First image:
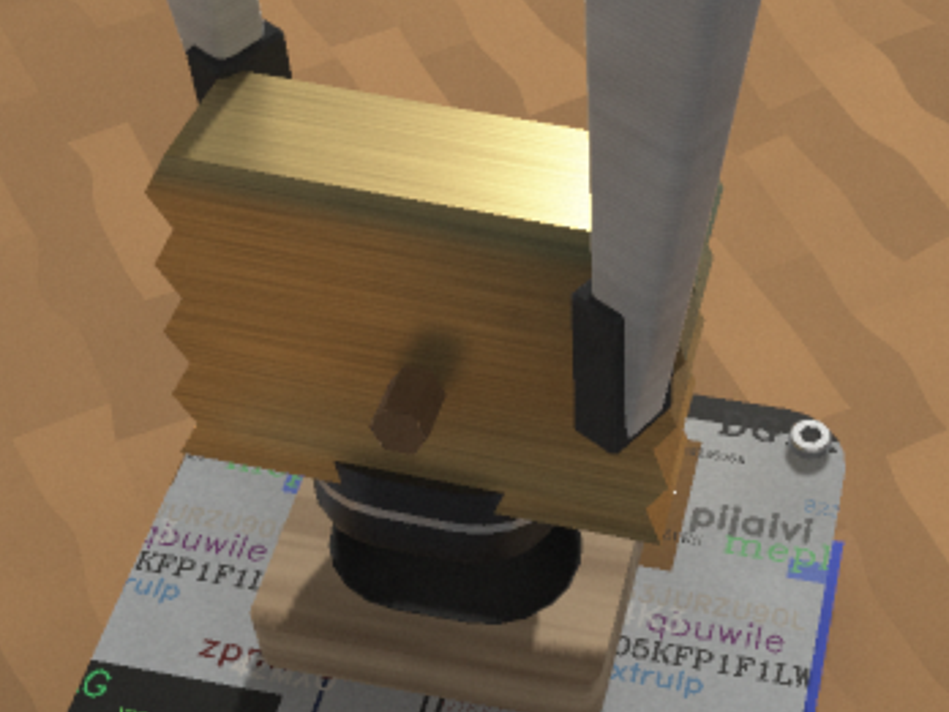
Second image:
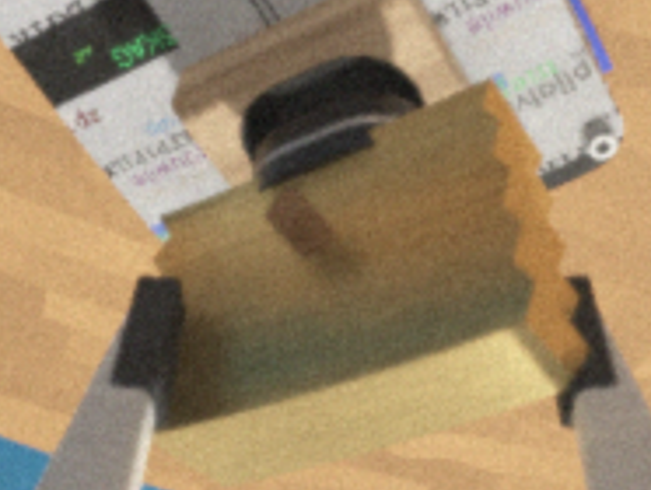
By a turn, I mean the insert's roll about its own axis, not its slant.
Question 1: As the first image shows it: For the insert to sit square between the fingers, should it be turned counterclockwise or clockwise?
clockwise

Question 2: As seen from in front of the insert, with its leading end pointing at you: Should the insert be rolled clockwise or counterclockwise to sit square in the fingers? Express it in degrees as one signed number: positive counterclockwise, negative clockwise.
29

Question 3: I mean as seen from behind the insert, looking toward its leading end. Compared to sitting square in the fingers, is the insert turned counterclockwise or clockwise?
counterclockwise
